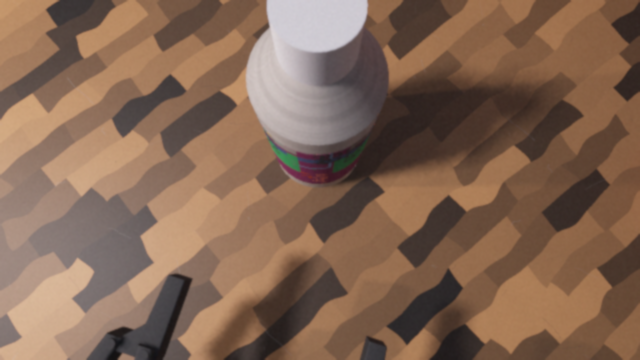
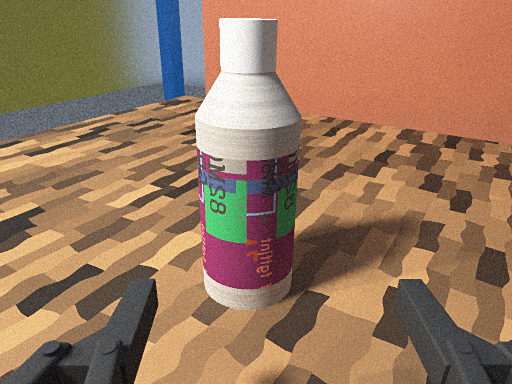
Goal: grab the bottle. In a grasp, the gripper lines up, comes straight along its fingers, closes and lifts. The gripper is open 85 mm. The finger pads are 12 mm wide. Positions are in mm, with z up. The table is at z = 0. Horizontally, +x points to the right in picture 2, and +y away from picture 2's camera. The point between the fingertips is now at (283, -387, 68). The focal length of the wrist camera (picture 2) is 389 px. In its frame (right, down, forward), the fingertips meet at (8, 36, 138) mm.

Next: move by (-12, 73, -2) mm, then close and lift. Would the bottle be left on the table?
Yes.

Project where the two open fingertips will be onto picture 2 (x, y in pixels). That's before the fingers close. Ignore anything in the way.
(167, 203) and (328, 203)
